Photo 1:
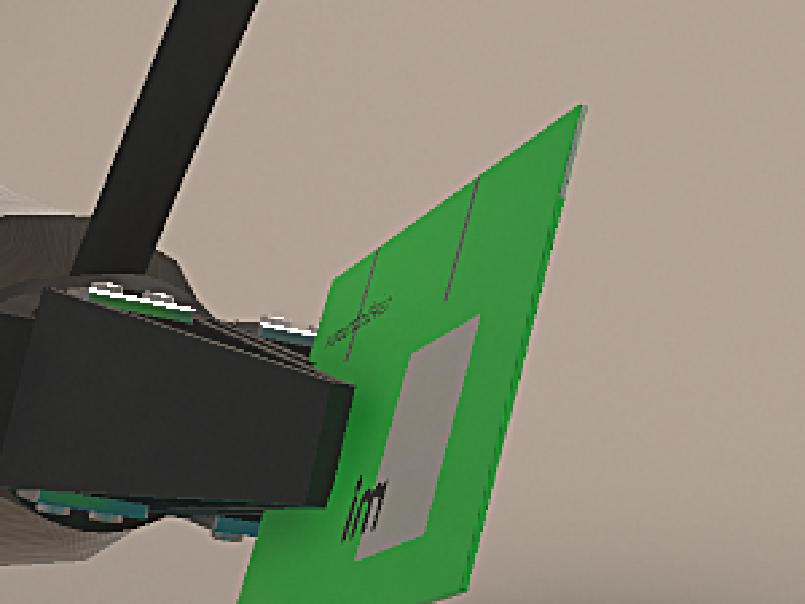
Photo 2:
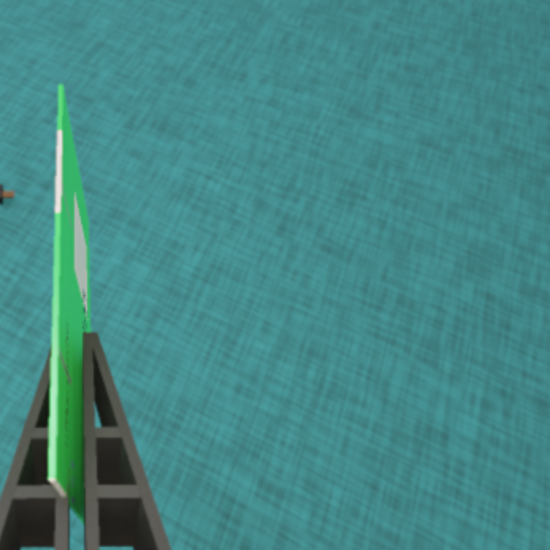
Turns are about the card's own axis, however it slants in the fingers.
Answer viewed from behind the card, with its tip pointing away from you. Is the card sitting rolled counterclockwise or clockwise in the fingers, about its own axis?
counterclockwise
